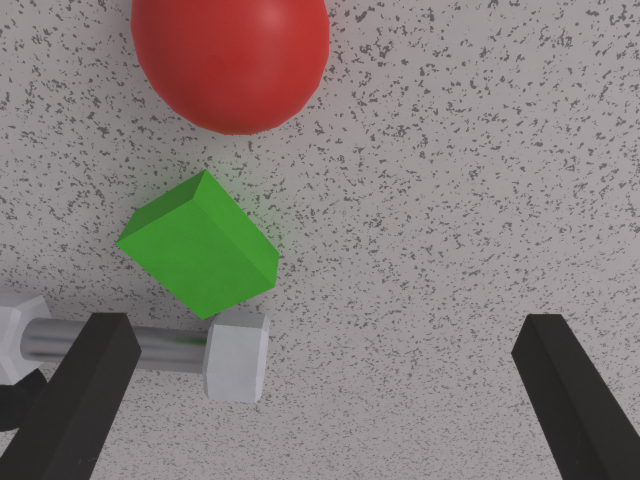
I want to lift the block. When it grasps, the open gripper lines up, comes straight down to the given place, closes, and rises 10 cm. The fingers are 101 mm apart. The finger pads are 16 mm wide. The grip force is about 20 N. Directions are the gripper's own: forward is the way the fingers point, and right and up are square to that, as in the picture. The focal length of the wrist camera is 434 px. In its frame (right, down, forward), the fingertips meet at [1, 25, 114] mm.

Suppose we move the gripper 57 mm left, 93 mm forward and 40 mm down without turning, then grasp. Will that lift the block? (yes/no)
yes

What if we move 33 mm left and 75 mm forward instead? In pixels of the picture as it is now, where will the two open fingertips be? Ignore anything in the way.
[117, 186] and [369, 186]

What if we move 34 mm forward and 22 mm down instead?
[185, 298] and [469, 299]

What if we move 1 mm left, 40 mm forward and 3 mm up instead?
[170, 233] and [473, 233]

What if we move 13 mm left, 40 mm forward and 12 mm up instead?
[128, 210] and [445, 210]

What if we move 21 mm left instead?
[55, 333] and [437, 334]

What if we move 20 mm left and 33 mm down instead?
[100, 402] and [425, 404]

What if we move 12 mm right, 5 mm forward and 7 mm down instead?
[188, 336] and [548, 338]

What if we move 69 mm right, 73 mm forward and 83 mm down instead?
[360, 327] and [558, 328]
